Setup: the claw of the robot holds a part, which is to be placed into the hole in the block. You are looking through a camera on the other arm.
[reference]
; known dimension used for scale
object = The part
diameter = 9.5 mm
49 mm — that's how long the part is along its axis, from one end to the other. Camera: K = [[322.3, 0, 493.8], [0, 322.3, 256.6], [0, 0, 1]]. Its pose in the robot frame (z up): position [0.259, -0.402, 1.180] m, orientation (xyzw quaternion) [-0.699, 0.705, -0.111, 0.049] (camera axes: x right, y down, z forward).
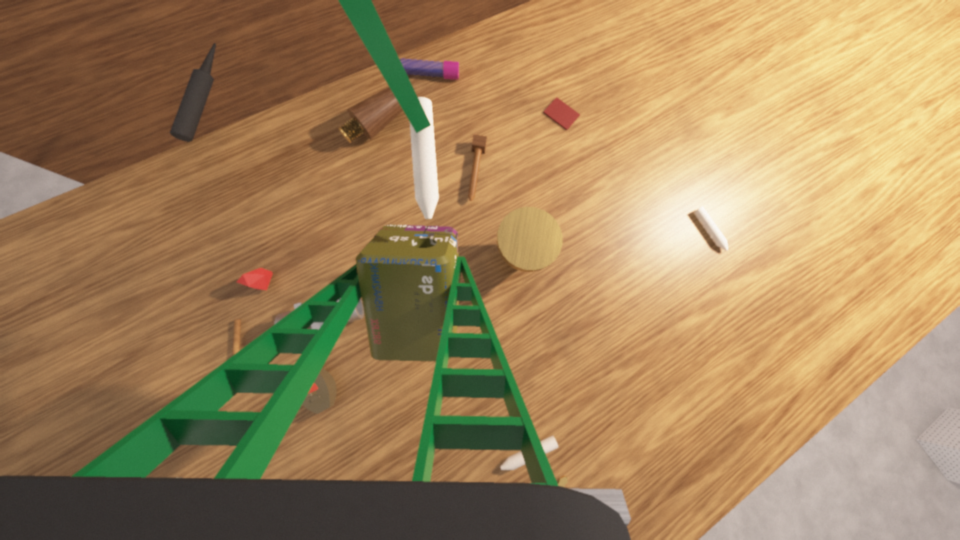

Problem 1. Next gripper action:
Swing the part's back end 27 degrees closer to the camera, pivoting on its tip. Shift the part 3 mm left and 2 mm farther from the camera. Then slide it straight in.
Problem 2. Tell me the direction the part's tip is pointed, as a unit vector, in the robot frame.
[-0.98, -0.08, -0.21]
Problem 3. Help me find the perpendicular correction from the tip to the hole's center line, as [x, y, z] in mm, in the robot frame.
[0.9, 2.9, -1.1]
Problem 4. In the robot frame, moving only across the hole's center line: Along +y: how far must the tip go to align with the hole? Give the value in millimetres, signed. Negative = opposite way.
3
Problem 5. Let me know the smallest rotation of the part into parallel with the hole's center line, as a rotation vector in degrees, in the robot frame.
[3, -26, -4]
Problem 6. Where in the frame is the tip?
[428, 218]
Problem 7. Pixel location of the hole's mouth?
[423, 242]
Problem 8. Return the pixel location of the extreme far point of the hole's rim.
[423, 237]
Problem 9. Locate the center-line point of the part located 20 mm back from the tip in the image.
[425, 171]
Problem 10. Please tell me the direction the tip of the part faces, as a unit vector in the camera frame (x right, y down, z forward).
[0.08, 1.00, -0.01]
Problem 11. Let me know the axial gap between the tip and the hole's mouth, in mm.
11
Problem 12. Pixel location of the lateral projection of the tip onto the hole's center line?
[421, 217]
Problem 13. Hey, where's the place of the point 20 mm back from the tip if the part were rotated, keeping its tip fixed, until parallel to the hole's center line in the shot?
[426, 170]
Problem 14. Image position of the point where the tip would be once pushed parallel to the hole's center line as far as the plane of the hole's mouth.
[429, 244]
